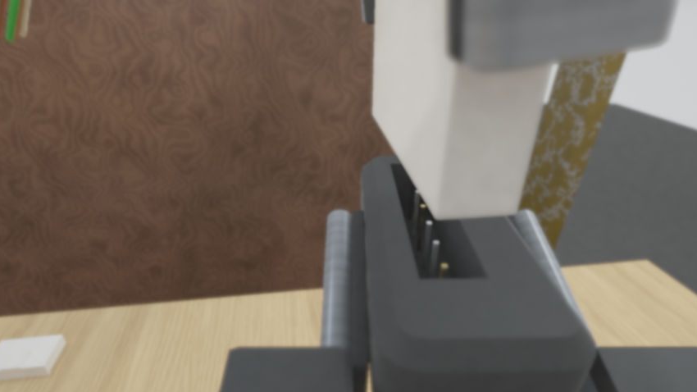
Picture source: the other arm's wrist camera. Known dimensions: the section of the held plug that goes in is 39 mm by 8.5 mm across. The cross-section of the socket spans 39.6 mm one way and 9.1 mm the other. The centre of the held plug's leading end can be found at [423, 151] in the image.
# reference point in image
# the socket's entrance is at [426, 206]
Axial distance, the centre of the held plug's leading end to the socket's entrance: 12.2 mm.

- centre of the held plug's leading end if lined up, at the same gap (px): [434, 138]
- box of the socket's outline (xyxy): [389, 163, 488, 279]
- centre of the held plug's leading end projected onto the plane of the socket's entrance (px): [416, 223]
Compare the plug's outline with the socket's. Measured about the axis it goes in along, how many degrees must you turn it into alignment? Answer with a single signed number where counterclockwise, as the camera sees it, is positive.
-6 degrees
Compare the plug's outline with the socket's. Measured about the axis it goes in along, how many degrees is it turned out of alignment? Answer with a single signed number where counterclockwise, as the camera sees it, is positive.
+6 degrees
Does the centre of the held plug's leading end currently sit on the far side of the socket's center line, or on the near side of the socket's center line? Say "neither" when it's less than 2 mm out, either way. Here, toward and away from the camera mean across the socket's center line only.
near side
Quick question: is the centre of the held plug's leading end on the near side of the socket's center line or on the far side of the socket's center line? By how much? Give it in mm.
6.2 mm to the near side
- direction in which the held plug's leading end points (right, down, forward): [0.00, 0.86, 0.51]
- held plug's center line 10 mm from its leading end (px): [430, 79]
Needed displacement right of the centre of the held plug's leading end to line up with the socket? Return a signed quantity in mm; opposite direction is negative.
1.4
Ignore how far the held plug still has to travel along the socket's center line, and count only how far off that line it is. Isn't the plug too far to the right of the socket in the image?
No
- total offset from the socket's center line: 6.3 mm
